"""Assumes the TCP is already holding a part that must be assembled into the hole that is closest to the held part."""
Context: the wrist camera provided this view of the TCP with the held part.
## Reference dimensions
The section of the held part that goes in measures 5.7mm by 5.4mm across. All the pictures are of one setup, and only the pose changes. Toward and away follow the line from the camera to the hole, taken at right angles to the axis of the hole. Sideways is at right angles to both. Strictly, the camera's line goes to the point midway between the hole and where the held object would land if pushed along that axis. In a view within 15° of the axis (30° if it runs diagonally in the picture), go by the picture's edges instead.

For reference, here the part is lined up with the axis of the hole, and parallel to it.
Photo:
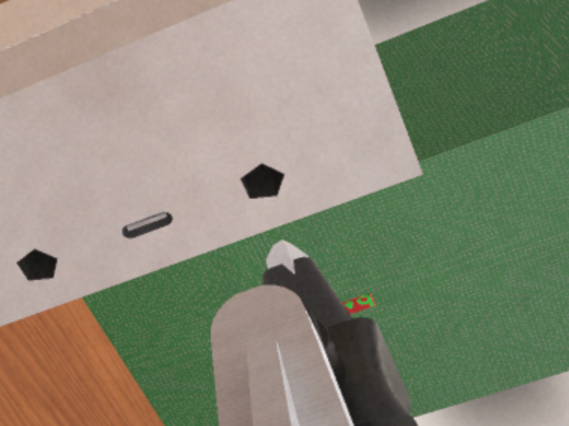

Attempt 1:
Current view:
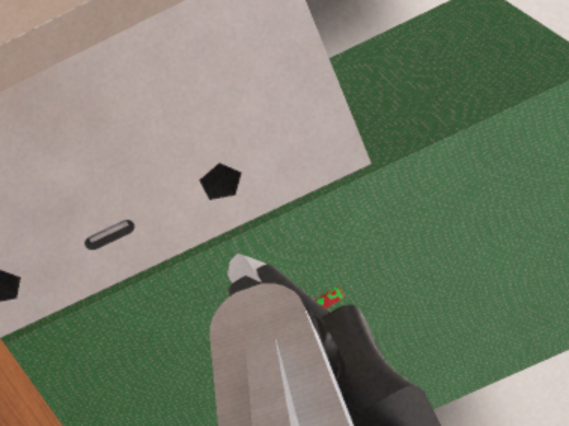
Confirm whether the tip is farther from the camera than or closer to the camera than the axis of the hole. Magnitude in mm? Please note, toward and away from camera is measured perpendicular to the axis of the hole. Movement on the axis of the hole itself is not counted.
1 mm farther
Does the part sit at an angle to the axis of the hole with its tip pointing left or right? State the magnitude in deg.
5° left
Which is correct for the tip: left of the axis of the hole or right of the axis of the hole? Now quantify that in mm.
3 mm left
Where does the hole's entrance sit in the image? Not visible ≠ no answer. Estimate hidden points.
[221, 182]

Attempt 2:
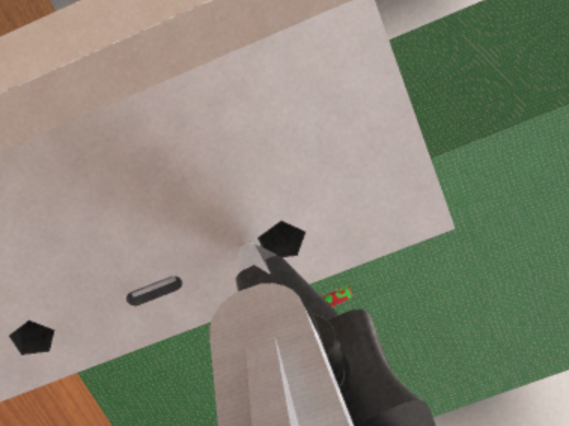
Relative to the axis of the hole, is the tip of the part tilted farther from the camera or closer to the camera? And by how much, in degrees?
3° closer
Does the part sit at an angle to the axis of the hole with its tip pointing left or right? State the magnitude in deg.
6° left
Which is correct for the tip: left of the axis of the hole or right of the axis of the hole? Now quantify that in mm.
5 mm left
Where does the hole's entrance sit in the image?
[281, 241]

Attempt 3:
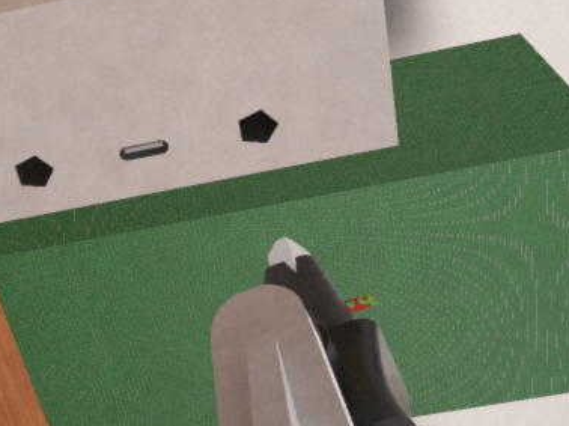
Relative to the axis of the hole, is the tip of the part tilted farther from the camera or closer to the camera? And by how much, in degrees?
1° closer
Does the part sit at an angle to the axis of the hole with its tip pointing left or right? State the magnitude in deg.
1° right
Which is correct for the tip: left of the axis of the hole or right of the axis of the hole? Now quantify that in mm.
1 mm left
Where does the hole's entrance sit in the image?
[257, 127]
